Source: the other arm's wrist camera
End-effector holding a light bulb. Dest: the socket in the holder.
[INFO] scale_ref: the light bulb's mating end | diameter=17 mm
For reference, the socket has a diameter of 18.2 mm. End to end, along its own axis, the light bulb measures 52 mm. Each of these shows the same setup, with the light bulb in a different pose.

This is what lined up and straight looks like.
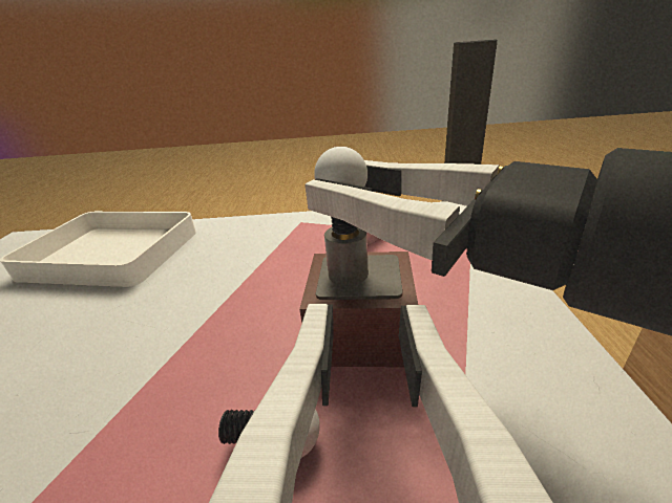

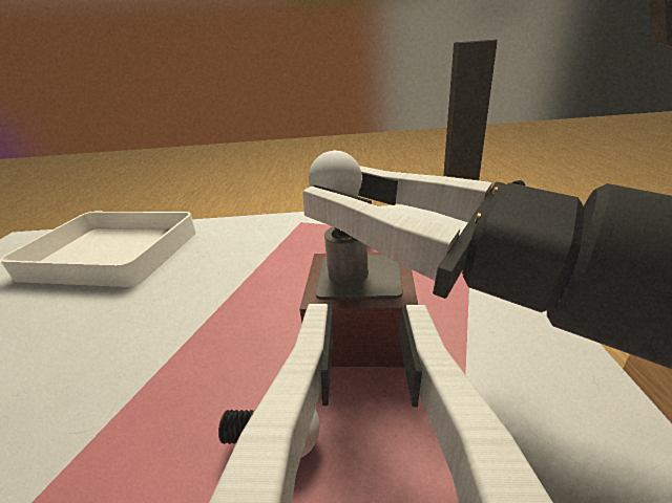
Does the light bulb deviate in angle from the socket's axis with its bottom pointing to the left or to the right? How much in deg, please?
right, 9°

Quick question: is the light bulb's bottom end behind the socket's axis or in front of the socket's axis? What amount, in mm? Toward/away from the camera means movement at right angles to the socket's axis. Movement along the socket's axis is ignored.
in front, 1.6 mm
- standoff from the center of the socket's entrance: 1.5 mm

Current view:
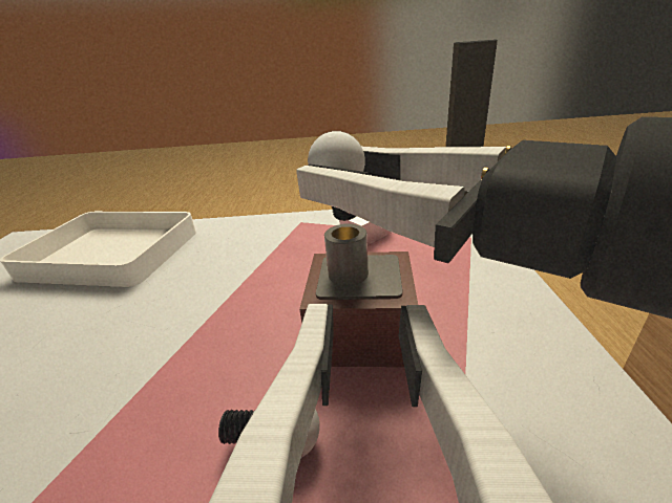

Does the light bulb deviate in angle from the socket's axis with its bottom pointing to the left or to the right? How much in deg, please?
right, 6°

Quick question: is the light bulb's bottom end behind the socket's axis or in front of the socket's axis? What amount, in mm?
in front, 1.1 mm

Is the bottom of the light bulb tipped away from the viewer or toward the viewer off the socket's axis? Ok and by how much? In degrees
away, 14°
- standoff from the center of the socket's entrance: 14.6 mm

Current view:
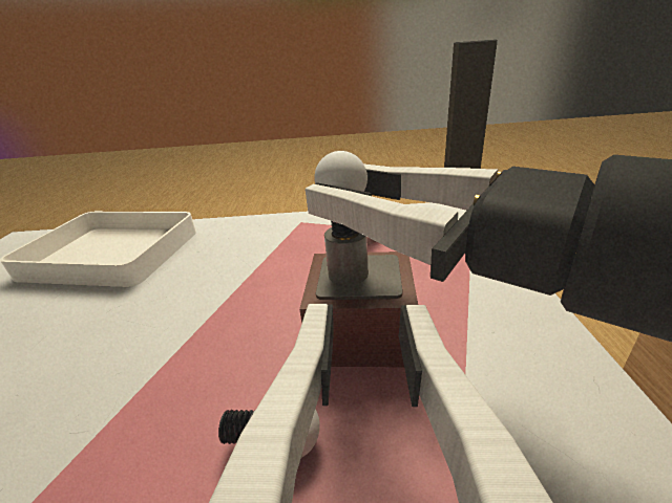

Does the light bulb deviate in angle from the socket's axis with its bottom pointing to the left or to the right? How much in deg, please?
0°

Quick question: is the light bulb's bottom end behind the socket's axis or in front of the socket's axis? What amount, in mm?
behind, 0.3 mm

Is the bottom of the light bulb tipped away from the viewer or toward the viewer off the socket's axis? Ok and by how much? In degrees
0°
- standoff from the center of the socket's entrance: 0.2 mm

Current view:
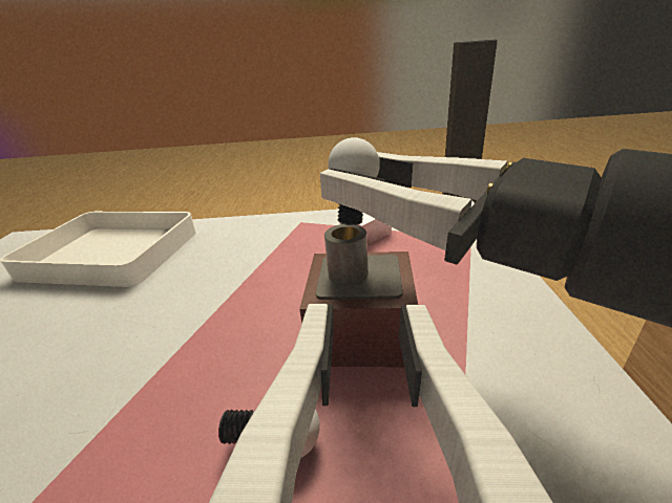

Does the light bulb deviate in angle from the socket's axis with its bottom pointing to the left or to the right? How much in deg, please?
left, 7°

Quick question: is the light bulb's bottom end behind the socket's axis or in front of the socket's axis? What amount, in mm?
behind, 4.6 mm

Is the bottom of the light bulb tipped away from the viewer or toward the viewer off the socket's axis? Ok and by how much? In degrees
toward, 7°
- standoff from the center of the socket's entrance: 5.7 mm

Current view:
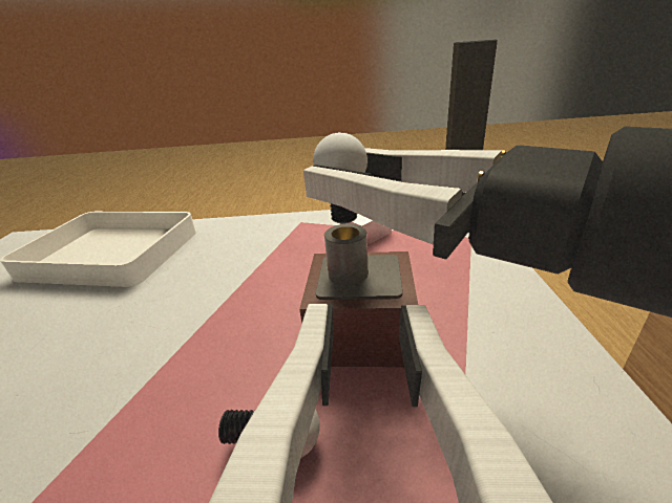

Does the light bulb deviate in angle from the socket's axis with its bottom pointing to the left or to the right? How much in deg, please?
0°

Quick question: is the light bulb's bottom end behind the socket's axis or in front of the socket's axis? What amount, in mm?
behind, 0.1 mm

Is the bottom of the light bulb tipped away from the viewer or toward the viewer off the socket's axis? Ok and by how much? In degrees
0°
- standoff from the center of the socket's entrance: 10.5 mm

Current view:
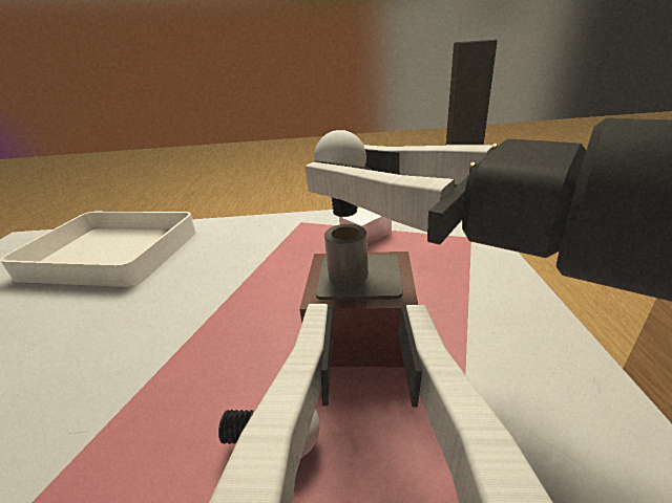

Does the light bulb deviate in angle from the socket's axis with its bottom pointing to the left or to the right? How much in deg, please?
right, 1°

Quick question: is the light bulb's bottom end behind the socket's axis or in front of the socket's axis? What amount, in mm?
behind, 10.9 mm

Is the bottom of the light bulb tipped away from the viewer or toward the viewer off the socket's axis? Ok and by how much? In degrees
away, 1°
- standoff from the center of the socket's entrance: 9.8 mm

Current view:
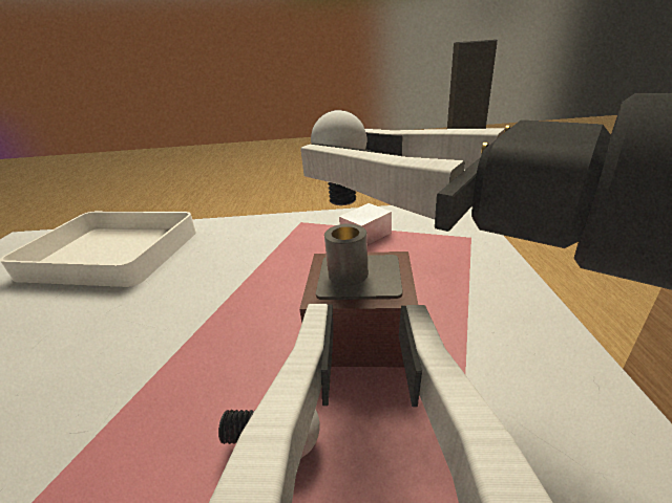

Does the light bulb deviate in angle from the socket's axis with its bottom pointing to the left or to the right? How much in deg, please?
0°

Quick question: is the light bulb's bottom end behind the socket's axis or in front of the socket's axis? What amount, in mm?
behind, 0.4 mm

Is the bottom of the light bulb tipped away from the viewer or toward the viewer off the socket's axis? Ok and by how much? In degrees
0°
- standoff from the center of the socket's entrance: 22.2 mm
